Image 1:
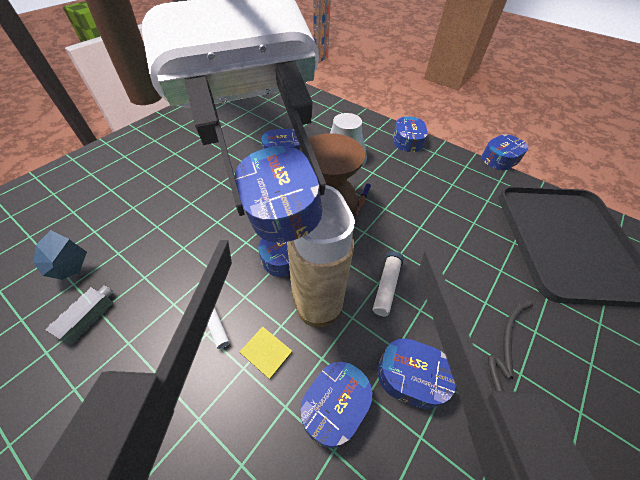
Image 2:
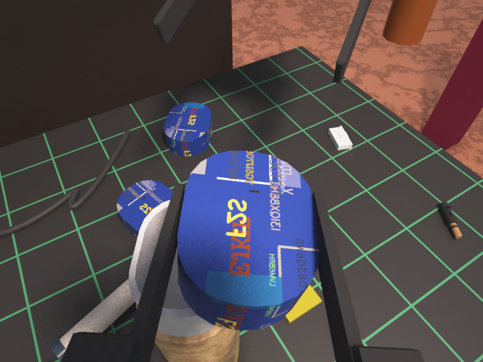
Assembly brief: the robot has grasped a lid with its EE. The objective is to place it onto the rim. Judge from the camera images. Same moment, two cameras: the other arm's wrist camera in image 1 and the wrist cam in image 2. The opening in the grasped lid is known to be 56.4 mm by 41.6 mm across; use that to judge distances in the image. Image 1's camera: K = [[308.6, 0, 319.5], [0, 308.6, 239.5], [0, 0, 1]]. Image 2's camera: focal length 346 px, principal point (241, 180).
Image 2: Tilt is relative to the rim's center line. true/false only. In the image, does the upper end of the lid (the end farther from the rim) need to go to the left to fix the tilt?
true
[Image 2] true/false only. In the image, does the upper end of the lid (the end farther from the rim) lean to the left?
false
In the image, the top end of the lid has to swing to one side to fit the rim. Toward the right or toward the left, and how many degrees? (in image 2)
Toward the left, 8°
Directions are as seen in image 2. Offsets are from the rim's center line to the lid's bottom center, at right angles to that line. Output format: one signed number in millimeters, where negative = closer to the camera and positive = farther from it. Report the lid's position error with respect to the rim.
-9.1
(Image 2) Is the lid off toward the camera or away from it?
toward
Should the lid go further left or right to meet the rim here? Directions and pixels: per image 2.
left
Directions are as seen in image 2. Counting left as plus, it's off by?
-23.0 mm
